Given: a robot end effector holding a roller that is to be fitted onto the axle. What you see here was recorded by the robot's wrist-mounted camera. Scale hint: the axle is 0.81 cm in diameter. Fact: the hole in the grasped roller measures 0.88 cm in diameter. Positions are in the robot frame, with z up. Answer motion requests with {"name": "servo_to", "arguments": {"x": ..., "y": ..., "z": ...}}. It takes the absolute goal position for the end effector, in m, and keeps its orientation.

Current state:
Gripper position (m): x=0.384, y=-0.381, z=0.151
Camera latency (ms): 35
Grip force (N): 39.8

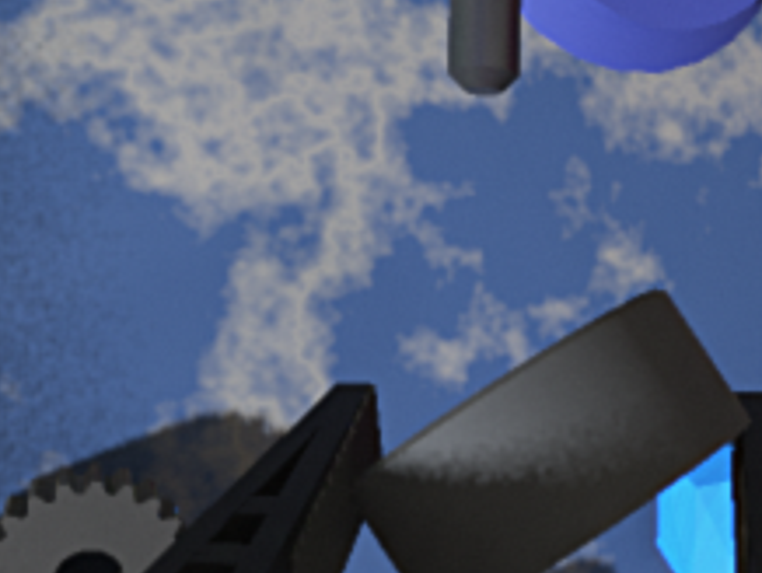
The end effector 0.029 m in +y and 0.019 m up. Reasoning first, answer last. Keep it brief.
Now at x=0.384, y=-0.381, z=0.151
Move by x=0.000, y=0.029, z=0.019
x: 0.384 + 0.000 = 0.384
y: -0.381 + 0.029 = -0.352
z: 0.151 + 0.019 = 0.170
Answer: {"name": "servo_to", "arguments": {"x": 0.384, "y": -0.352, "z": 0.170}}
